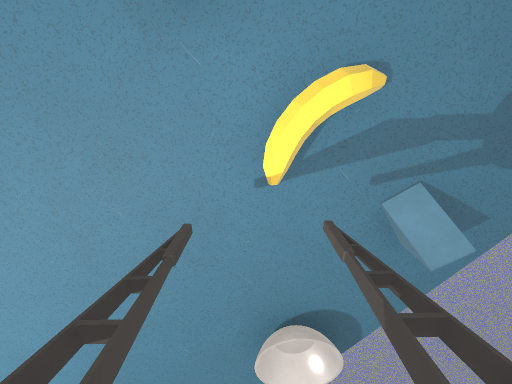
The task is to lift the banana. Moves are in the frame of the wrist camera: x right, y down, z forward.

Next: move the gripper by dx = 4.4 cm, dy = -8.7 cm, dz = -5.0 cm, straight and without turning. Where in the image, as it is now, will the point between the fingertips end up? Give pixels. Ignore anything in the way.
[357, 49]

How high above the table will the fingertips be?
6.4 cm

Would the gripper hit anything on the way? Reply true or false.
false
